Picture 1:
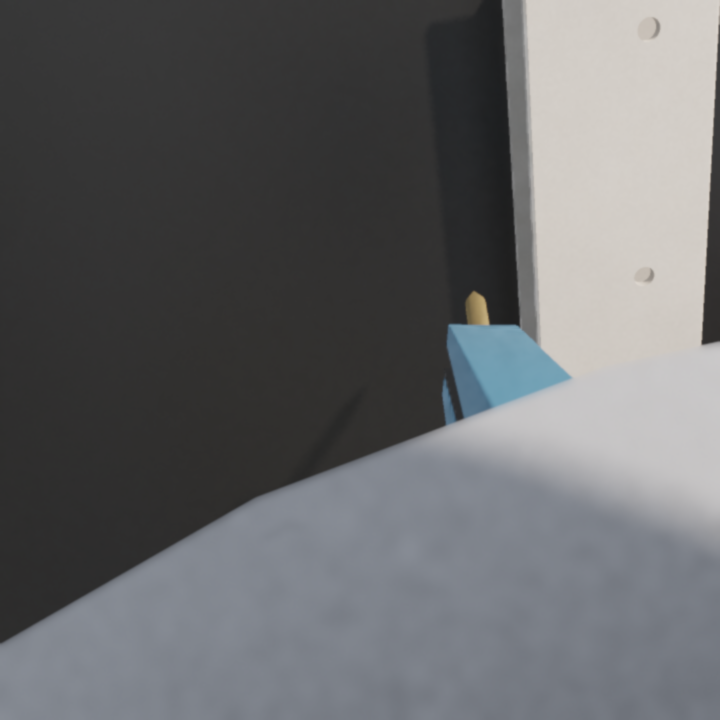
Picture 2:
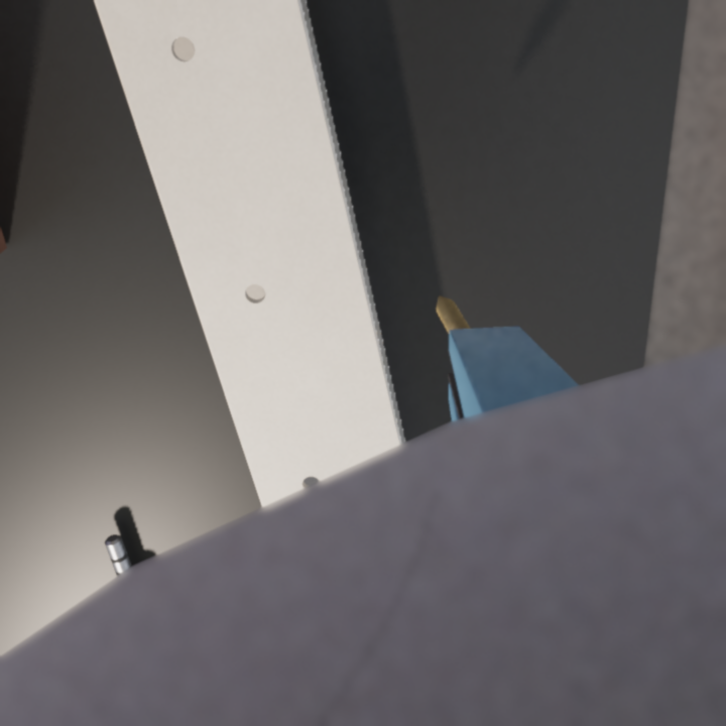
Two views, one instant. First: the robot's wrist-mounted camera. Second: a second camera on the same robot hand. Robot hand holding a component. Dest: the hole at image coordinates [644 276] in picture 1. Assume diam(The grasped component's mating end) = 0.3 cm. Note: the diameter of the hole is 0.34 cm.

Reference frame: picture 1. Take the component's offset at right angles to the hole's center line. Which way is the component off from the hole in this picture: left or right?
left
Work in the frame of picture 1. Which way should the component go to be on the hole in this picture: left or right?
right
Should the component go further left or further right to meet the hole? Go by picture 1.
right
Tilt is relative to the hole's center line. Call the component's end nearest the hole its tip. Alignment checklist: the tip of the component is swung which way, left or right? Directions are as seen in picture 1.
right
